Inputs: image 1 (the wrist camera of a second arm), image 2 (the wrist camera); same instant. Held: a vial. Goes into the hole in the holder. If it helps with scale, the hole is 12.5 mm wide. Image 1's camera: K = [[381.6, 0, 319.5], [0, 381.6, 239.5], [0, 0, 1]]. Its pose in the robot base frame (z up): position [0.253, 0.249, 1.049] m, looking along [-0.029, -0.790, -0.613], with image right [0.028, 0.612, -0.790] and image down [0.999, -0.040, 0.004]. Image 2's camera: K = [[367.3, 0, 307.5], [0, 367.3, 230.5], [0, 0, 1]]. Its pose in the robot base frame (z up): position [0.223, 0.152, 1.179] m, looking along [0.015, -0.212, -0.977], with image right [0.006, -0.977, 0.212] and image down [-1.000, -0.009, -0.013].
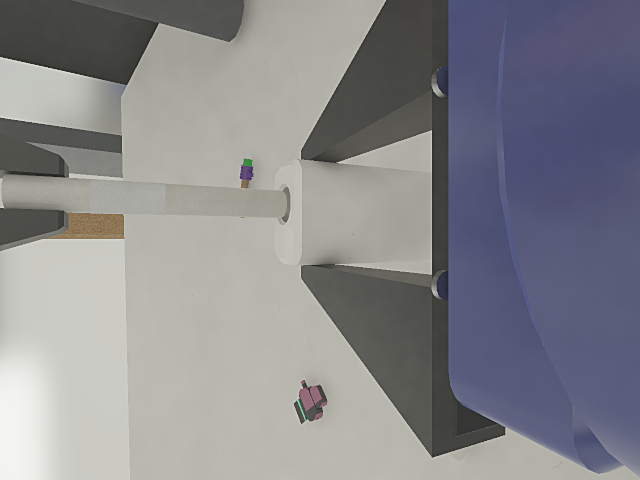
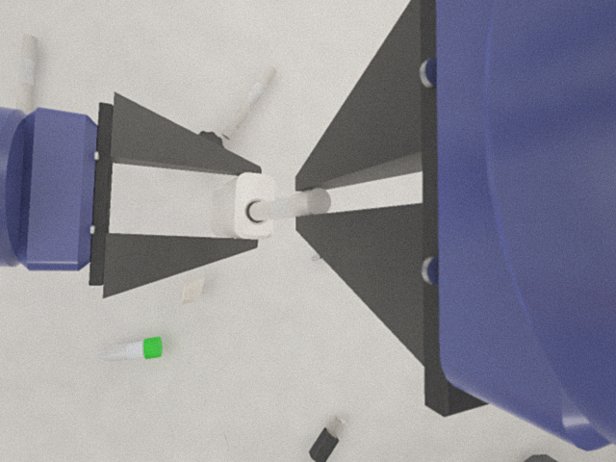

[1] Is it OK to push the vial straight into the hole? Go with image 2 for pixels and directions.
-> Yes. It's lined up and straight, so push it straight in.
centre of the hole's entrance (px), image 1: (283, 204)
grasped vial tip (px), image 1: (282, 204)
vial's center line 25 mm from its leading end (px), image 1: (209, 201)
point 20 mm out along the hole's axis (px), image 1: (225, 202)
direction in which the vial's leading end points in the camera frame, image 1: [0.90, 0.00, 0.43]
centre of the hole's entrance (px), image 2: (257, 211)
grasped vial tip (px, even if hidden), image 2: (257, 211)
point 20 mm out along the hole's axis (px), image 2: (269, 209)
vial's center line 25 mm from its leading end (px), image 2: (272, 209)
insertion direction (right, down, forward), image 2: [-0.41, 0.00, 0.91]
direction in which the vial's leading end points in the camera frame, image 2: [-0.41, 0.00, 0.91]
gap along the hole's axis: 0.1 mm
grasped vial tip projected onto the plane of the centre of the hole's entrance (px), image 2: (257, 211)
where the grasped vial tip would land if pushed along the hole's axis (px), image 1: (283, 204)
